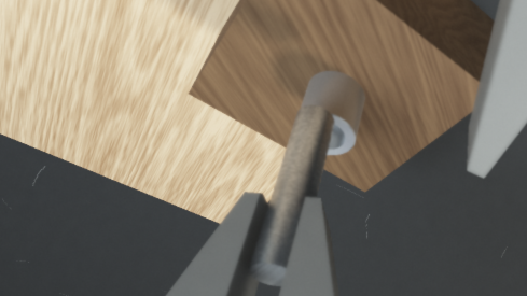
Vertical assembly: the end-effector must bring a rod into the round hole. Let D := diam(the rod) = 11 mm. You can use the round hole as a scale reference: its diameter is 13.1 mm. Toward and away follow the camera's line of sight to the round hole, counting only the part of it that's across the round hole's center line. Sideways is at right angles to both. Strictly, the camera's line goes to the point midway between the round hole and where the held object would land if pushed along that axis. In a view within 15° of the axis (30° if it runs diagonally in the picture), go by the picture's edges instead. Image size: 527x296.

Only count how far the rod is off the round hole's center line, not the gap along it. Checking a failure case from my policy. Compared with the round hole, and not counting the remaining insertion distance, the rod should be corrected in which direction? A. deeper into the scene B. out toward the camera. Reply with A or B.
A

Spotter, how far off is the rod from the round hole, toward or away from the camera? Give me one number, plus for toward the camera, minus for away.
+13.0 mm

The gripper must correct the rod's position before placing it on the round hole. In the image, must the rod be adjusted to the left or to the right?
To the right

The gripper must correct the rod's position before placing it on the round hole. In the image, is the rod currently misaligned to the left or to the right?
To the left

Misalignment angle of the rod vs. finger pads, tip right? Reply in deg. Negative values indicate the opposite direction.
-1

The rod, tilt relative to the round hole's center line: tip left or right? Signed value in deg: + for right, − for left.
-1

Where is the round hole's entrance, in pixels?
(325, 135)

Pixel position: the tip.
(315, 119)

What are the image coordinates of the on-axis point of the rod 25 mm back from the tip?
(297, 186)

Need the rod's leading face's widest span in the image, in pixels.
39

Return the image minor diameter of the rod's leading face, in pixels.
26

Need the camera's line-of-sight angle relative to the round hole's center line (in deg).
48

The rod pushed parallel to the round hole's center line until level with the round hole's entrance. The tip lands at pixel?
(320, 103)

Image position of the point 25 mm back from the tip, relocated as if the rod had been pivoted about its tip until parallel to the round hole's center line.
(295, 185)

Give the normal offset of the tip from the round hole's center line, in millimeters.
13.6
